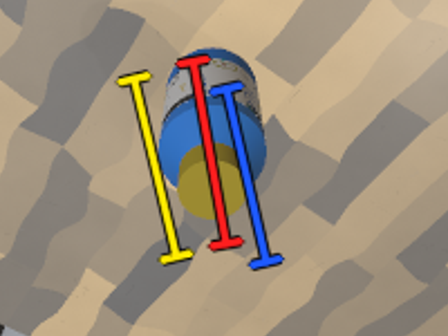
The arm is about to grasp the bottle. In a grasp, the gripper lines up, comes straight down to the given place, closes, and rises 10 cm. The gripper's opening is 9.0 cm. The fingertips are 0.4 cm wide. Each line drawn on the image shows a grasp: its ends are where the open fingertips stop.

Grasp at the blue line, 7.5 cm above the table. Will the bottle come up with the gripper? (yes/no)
no
